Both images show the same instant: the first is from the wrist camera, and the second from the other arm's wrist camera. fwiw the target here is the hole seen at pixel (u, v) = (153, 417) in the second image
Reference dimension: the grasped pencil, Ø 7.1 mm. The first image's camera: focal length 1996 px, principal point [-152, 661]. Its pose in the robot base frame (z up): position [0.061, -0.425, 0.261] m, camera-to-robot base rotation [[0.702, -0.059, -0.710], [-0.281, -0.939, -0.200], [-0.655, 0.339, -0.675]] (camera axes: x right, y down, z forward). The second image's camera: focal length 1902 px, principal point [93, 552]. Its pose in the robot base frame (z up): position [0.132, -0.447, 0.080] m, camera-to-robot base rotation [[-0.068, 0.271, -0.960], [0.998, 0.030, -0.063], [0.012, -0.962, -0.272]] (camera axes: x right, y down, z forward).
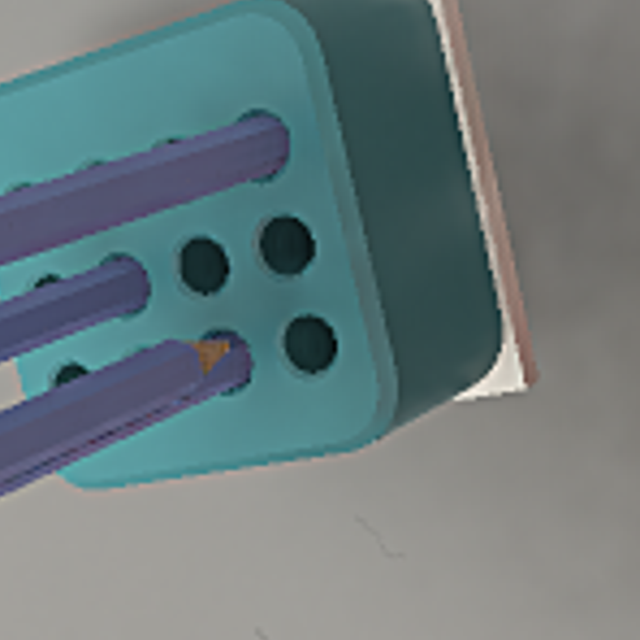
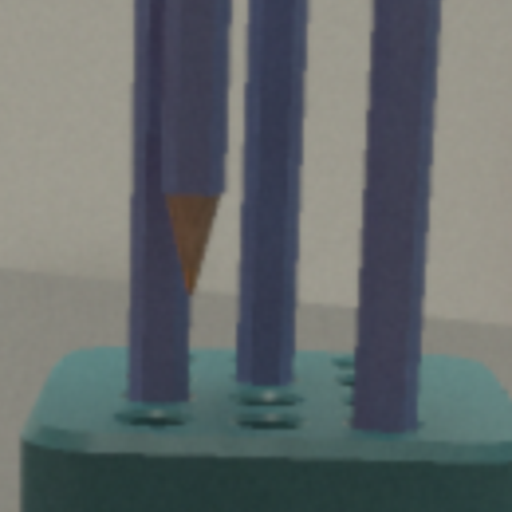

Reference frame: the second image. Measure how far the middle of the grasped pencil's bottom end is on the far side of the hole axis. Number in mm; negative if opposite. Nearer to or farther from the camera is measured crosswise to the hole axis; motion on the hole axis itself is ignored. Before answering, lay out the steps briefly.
The second image: leading end at [190, 294], hole at [153, 417]
The first image: leading end at [227, 345], hole at [307, 345]
Let g be the gap along the axis, d the offset away from the second image's camera, and s the offset to the right in the second image
s ≈ 3.8 mm
In the second image it looks 13.7 mm out along the axis: 0.98 g + 0.2 d = 13.7
In the first image it looks 8.6 mm out along the axis: 0.53 g + 0.83 d - 0.16 s = 8.6
Solving: g = 13.5 mm, d = 2.5 mm
Answer: 2.5
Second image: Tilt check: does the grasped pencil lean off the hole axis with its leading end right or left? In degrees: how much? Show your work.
Leading end at [190, 294]
20 mm back along its center line: [195, 108]
If it were straight, that would be at [195, 108]
The difference has a component of 0.0 px right
At about 9.31 px/mm, that's 0.0 / 9.31 = 0.0 mm
Its rear end leans asin(0.0 / 20) = 0° that way
Answer: 0°
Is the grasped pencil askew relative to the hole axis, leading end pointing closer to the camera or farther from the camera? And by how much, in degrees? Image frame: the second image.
0°
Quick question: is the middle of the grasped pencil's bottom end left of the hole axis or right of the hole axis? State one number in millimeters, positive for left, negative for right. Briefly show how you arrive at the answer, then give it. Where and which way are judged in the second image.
Leading end at [190, 294], hole at [153, 417]
Gap along the axis ≈ 13.5 mm
Pushed straight in, it lands at [187, 414]
Its miss has a component of 33.7 px right
Scale that way ≈ 8.96 px/mm
Offset = 33.7 / 8.96 = 3.8 mm
Answer: -3.8
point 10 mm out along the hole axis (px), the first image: [266, 364]
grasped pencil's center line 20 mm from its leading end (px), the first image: [137, 385]
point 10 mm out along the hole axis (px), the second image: [155, 328]
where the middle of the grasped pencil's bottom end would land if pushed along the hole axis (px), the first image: [282, 320]
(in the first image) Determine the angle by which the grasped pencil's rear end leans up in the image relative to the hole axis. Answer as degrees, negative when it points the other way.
0
